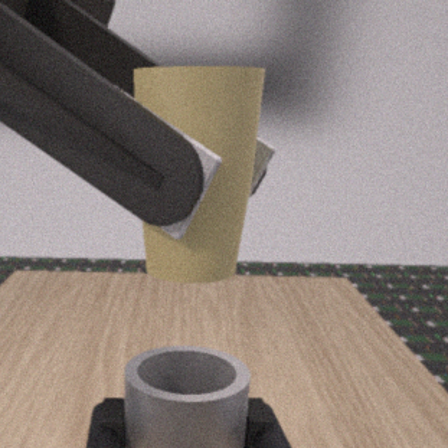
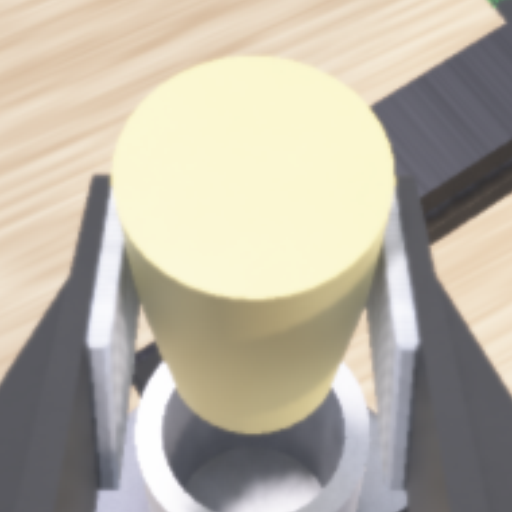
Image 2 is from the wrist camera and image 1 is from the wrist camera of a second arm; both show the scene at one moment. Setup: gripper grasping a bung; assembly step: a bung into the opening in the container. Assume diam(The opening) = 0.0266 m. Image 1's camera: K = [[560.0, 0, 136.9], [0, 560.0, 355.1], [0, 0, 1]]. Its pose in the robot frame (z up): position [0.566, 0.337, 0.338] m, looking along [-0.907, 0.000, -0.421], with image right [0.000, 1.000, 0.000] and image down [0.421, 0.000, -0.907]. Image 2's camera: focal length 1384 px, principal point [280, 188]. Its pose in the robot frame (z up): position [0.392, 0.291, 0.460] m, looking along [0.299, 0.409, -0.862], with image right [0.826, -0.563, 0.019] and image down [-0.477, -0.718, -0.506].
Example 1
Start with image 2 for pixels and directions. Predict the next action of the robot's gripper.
It's lined up and straight, so slide it straight in.
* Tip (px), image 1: [190, 270]
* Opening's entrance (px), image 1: [186, 370]
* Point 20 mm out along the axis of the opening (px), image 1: [189, 300]
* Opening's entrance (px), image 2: [253, 429]
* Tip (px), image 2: [253, 351]
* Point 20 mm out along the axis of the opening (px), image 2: [253, 375]
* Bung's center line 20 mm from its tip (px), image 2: [253, 281]
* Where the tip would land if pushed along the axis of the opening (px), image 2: [253, 429]
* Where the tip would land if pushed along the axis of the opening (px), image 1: [186, 370]
